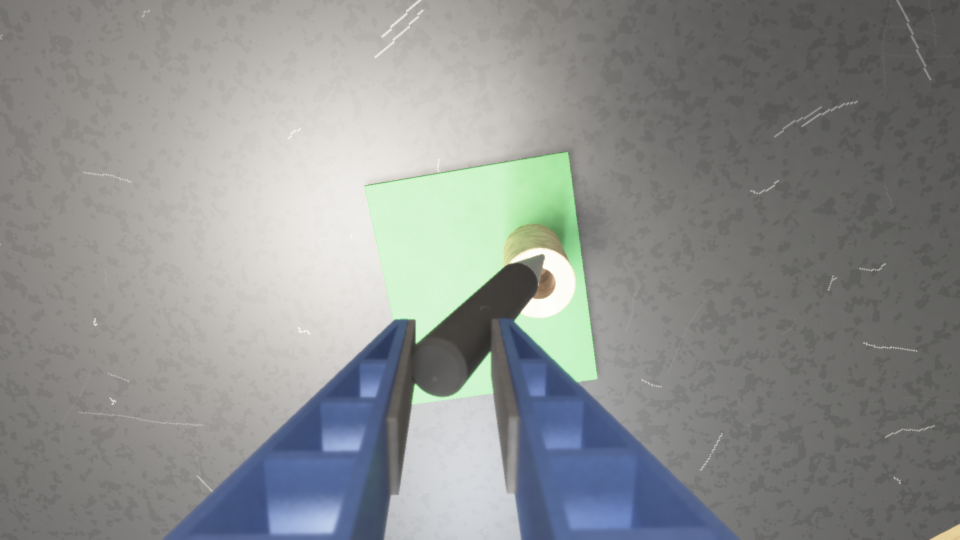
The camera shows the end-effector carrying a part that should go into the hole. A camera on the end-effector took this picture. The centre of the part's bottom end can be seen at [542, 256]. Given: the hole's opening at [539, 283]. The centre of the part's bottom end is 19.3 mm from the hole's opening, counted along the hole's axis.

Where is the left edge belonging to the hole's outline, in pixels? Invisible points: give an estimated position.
[522, 283]

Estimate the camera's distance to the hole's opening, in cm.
20.4 cm

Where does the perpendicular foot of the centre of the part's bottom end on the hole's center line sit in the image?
[543, 300]

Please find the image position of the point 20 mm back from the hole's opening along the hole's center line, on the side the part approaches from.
[543, 301]

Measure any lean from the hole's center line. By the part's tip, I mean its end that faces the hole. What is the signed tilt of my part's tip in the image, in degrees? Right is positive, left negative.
16°

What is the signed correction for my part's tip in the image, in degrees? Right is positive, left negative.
-16°

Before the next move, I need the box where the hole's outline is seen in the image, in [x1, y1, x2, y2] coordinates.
[522, 267, 556, 299]

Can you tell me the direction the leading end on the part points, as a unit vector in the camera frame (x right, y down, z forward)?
[0.31, -0.24, 0.92]

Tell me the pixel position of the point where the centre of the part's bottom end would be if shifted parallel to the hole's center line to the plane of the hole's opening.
[538, 243]

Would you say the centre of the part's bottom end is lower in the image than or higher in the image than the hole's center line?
higher

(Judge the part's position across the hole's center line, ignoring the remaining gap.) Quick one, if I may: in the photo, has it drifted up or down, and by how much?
Up, 14.3 mm
